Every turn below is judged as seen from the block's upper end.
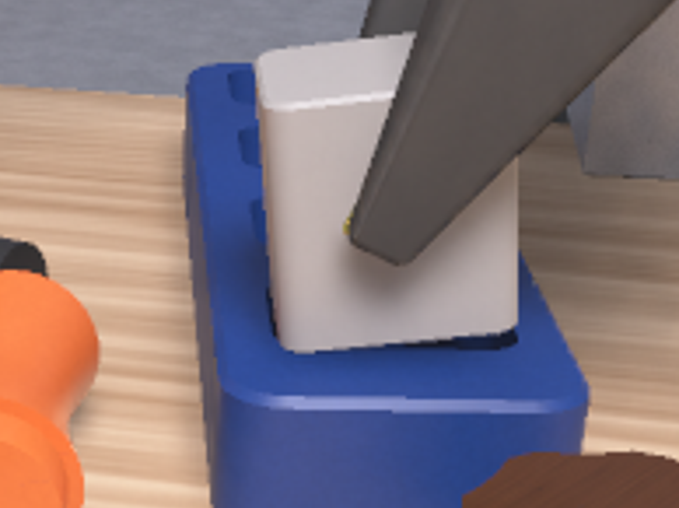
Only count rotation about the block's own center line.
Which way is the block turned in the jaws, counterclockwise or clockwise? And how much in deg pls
0°
